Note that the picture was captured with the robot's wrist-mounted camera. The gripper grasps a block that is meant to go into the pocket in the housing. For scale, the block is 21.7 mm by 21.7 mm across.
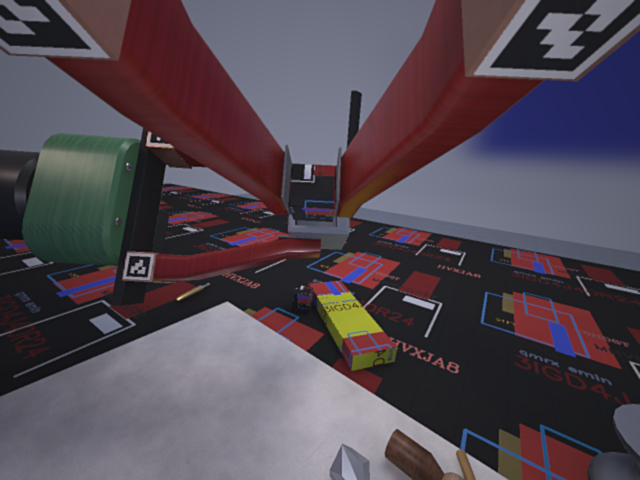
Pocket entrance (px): (316, 205)
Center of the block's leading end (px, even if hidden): (314, 202)
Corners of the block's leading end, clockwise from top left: (297, 184), (332, 186), (331, 221), (295, 219)
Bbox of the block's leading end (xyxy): [295, 184, 332, 221]
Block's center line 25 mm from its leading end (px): (312, 186)
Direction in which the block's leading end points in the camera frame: [0.00, 0.18, 0.98]
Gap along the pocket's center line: 4.8 mm
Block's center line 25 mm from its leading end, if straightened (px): (312, 186)
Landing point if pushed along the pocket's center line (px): (314, 205)

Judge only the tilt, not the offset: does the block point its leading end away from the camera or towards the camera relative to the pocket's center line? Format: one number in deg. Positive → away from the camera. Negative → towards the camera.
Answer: 0
